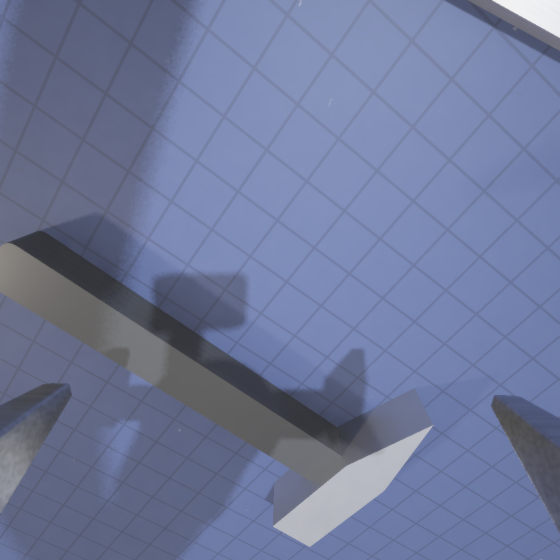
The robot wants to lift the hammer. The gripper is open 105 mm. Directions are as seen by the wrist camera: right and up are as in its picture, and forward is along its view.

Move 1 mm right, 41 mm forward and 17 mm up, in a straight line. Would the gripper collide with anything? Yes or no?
No

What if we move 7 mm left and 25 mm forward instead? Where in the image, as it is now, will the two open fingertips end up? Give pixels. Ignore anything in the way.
(92, 365) and (422, 374)

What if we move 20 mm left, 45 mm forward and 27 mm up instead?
(87, 282) and (367, 288)

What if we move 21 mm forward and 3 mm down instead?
(110, 378) and (452, 387)

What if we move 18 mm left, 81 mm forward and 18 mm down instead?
(131, 375) and (352, 381)
